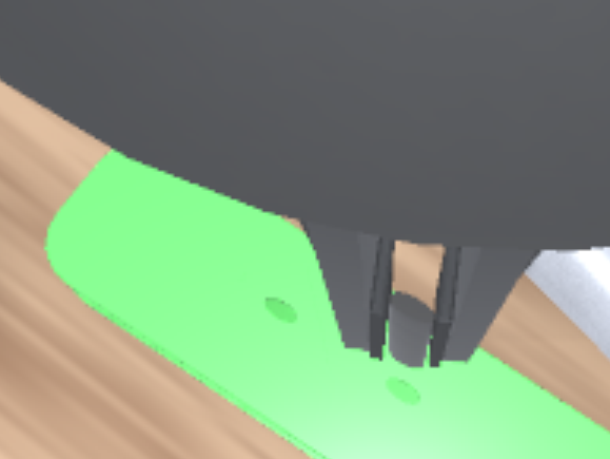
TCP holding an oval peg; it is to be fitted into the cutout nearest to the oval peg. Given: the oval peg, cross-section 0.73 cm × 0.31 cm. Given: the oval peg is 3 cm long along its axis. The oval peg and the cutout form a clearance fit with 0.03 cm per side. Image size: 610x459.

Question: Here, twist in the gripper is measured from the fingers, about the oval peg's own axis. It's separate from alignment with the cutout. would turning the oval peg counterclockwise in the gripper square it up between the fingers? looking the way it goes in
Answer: yes
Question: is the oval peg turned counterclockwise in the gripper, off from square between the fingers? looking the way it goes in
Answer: no
